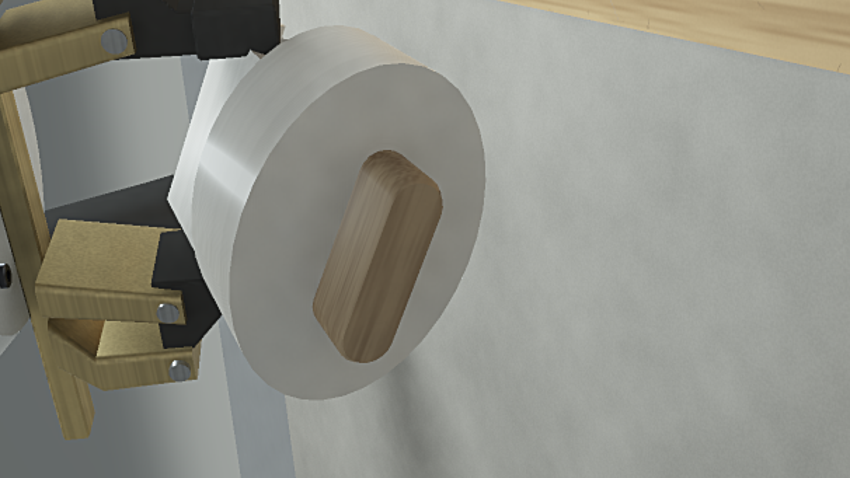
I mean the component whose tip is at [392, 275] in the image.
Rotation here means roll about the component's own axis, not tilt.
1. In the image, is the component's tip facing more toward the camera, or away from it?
Toward
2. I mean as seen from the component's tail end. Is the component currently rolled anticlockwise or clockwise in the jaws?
Anticlockwise
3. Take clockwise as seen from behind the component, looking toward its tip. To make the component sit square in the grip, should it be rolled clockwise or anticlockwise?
Clockwise
